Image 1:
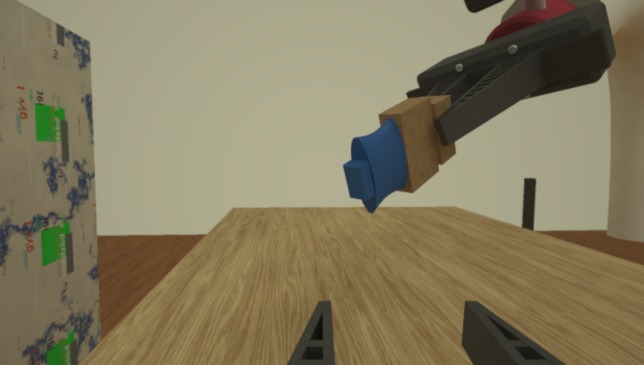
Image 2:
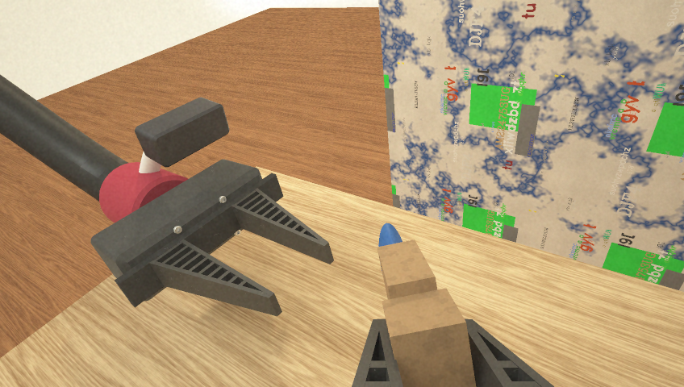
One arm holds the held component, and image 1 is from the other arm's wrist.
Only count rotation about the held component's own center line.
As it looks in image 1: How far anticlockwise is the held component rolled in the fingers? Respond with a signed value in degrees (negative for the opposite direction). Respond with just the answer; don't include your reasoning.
-12
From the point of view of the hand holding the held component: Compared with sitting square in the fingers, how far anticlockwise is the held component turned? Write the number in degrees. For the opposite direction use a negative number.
12
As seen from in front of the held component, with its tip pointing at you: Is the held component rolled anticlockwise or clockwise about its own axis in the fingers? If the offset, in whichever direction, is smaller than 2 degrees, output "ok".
clockwise
